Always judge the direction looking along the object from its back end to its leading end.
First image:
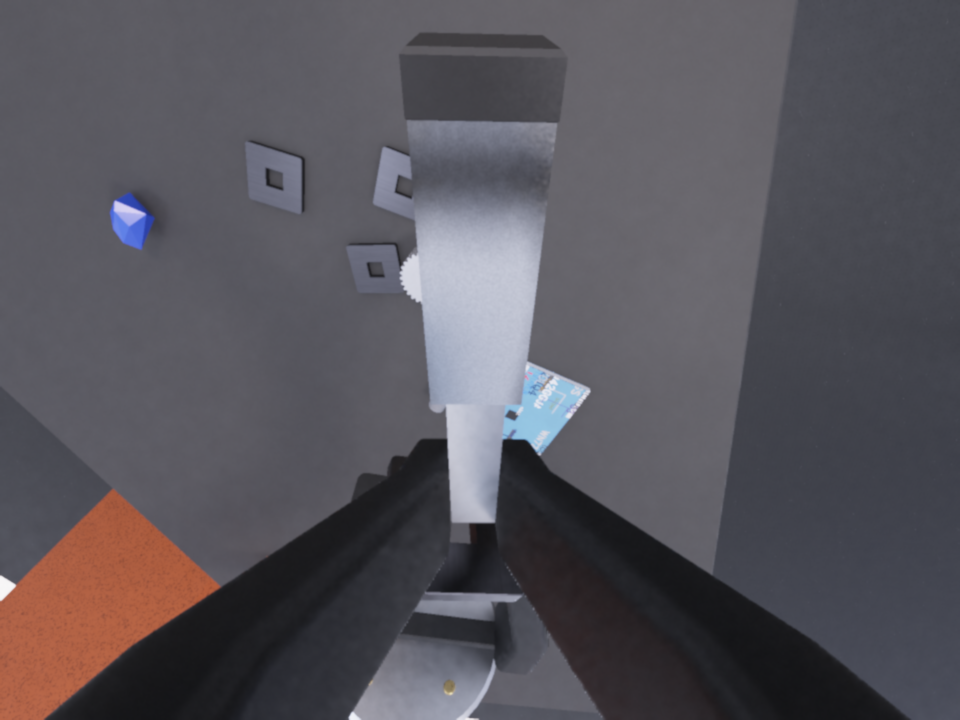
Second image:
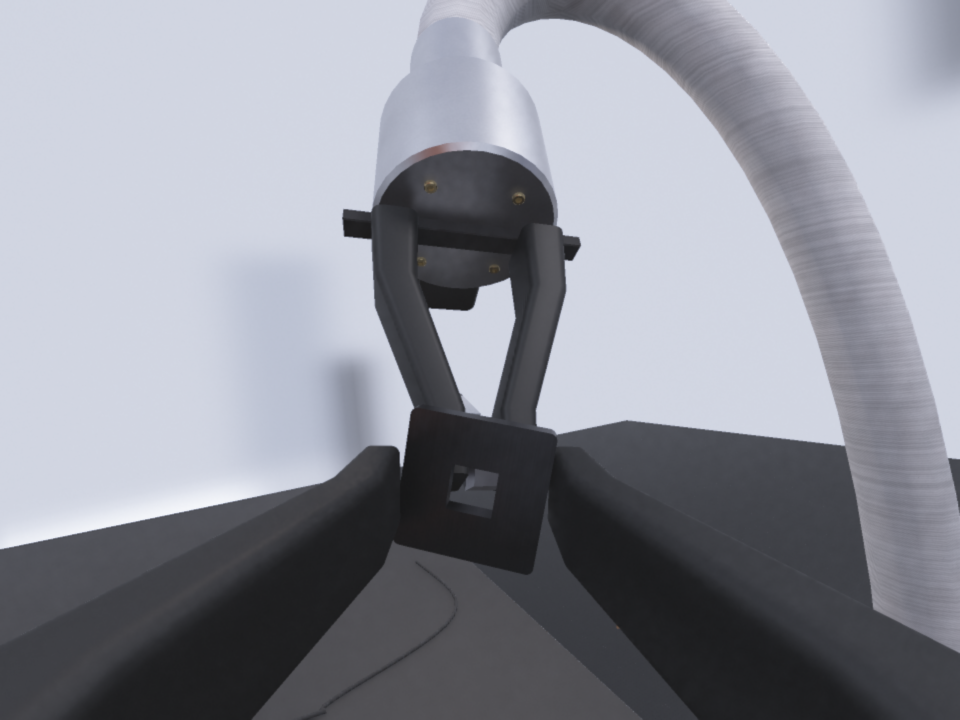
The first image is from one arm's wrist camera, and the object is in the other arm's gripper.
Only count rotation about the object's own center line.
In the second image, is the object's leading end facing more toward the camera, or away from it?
Away
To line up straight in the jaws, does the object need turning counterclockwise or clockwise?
Counterclockwise
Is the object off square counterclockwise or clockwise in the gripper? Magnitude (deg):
Clockwise, 8.5°
